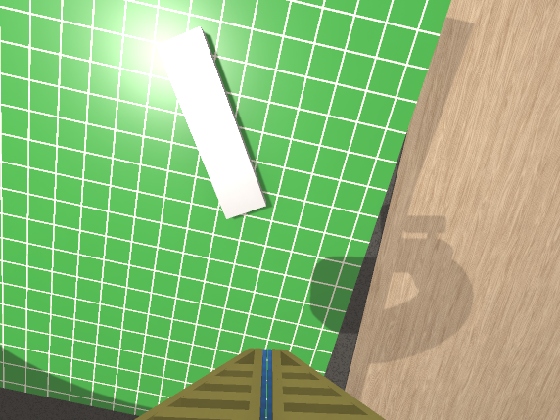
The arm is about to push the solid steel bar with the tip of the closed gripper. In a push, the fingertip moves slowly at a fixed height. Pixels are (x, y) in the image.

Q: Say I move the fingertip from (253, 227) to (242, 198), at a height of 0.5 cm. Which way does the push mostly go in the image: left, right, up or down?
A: up

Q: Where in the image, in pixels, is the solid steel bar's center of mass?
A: (215, 130)

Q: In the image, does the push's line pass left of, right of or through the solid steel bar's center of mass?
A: Through it

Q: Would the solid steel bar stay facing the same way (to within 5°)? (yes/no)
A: yes
